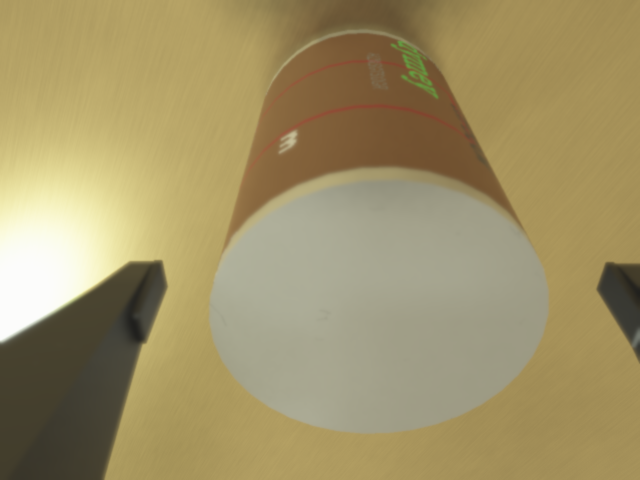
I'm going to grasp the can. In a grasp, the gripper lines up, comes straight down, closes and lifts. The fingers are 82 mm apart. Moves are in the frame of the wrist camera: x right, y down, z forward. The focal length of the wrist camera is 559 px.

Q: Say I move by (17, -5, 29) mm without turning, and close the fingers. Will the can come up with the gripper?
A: No.

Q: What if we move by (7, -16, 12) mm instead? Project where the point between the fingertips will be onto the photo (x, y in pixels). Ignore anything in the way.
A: (410, 196)

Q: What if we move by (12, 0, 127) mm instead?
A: (376, 255)
